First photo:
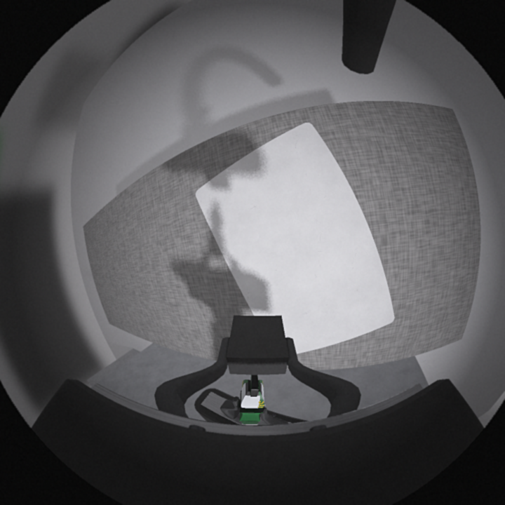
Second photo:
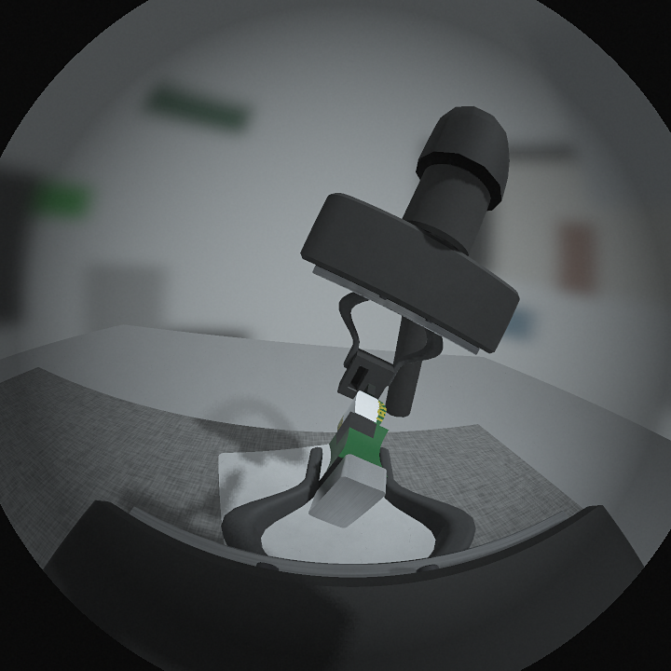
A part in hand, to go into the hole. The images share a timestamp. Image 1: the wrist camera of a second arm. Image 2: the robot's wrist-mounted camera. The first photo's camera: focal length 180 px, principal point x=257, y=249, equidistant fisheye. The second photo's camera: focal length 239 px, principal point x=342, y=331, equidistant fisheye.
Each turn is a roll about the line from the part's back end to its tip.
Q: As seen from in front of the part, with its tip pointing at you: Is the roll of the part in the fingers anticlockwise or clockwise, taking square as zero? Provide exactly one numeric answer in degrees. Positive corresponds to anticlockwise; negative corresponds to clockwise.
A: +27
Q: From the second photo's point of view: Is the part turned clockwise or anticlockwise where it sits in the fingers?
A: clockwise
